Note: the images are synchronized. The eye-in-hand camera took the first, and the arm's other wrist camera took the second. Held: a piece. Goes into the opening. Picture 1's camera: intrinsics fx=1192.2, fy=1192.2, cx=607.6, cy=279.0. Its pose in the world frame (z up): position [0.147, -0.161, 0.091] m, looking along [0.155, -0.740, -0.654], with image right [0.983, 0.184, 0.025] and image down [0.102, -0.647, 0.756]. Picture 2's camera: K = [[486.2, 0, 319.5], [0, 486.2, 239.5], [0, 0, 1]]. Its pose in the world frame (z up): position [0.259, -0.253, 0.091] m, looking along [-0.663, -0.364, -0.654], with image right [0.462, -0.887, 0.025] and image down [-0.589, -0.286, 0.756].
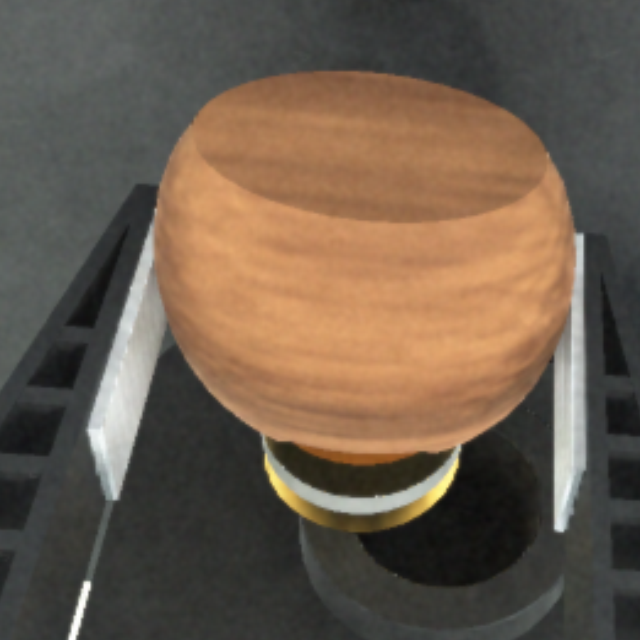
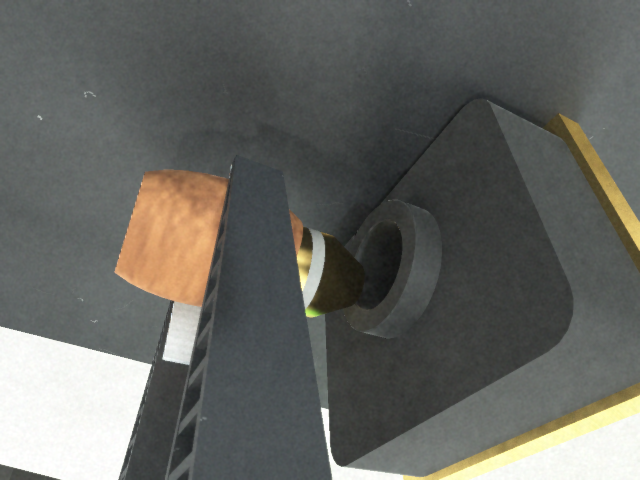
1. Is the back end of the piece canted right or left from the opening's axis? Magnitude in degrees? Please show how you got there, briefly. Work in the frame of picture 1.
Tip at (362, 489)
50 mm back along its center line: (369, 291)
If it were straight, that would be at (374, 287)
The difference has a component of 4.4 px left
At about 8.0 px/mm, that's 4.4 / 8.0 = 0.6 mm
Its back end leans asin(0.6 / 50) = 1° that way, so its tip points right
Final answer: 1° left
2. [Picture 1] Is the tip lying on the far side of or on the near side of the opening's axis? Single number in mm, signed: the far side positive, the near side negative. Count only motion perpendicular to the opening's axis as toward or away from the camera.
0.0
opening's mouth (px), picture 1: (446, 497)
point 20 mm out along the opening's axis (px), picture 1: (457, 428)
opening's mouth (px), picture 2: (374, 264)
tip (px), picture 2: (353, 284)
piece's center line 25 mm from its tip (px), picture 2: (288, 267)
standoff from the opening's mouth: 0.3 mm
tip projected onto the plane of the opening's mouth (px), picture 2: (353, 285)
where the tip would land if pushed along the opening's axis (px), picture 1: (361, 490)
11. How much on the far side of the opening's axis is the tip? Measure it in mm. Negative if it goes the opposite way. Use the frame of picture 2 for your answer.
10.1
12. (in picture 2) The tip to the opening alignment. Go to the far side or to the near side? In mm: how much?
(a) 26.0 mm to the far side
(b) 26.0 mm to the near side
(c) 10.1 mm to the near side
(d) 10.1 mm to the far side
c
